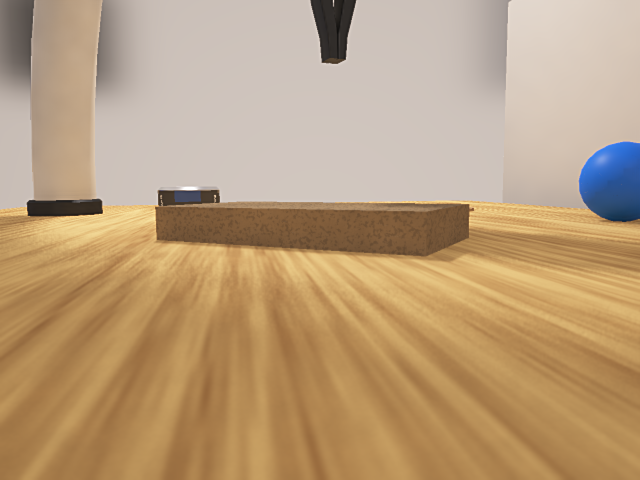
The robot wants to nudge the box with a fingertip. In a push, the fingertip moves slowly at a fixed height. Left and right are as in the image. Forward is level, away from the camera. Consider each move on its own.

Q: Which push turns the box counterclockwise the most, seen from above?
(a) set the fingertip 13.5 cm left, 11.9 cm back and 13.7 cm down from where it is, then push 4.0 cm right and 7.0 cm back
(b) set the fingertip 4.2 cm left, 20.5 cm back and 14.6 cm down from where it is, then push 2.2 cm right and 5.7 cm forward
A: (a)

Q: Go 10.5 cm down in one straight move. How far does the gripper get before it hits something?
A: All the way

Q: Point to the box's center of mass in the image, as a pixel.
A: [311, 222]

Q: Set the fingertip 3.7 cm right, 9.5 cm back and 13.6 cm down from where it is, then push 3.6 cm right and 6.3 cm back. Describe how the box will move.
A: It slides, and turns clockwise by about 15° (seen from above).

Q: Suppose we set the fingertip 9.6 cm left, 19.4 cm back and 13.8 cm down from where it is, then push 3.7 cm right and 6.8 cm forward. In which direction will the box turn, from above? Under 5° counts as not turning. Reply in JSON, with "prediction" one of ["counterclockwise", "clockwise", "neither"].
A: {"prediction": "clockwise"}

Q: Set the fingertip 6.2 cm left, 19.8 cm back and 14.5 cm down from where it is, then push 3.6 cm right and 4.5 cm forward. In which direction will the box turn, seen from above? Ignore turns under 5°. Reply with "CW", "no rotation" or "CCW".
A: no rotation

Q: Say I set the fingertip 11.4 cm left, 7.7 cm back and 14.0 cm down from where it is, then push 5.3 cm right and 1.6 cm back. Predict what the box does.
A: It slides, and turns clockwise by about 10° (seen from above).

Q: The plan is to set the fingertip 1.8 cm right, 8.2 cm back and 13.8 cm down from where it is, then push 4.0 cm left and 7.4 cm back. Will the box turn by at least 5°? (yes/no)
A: yes

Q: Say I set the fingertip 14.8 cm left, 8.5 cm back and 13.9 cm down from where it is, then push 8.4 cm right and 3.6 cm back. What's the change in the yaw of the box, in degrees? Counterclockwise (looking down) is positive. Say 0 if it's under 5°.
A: 0

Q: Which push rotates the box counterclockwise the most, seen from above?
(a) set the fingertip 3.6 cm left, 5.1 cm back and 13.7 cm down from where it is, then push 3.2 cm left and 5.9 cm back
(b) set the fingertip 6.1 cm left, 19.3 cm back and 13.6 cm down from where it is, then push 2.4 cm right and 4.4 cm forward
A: (a)

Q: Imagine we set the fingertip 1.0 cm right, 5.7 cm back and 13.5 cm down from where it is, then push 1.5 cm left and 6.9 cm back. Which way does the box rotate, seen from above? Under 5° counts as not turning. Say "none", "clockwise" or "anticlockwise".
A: clockwise

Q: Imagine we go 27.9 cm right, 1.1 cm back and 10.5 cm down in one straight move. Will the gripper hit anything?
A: Yes
